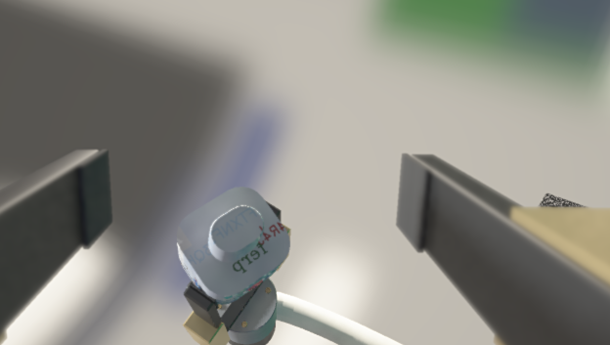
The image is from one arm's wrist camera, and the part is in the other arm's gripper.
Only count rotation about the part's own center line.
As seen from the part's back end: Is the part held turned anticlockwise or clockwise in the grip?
anticlockwise

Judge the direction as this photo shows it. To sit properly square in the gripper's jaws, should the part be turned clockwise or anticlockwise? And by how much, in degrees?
anticlockwise, 20 degrees

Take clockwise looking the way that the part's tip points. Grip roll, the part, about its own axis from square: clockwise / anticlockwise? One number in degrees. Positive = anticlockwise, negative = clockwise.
20

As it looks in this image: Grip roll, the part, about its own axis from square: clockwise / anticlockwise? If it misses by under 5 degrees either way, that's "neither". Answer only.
clockwise
